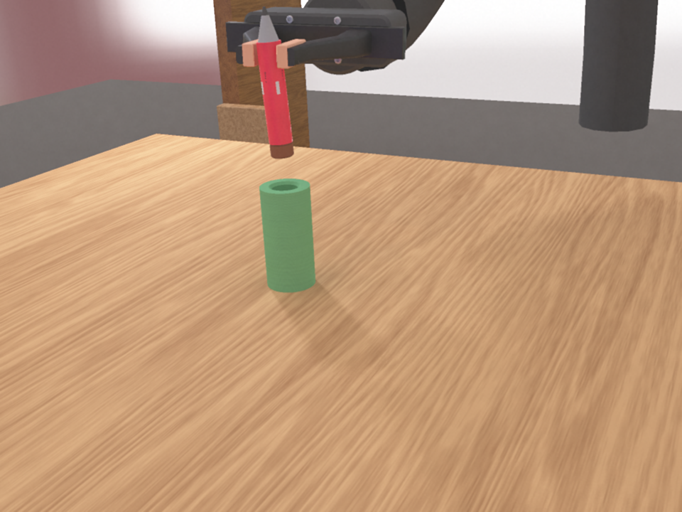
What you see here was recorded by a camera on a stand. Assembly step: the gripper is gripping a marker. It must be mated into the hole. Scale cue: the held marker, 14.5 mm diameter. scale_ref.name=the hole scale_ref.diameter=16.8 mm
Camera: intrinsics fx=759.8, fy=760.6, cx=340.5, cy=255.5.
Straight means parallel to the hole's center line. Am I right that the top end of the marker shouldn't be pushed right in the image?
No

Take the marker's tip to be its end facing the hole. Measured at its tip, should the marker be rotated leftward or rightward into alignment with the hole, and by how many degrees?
Leftward, 3°
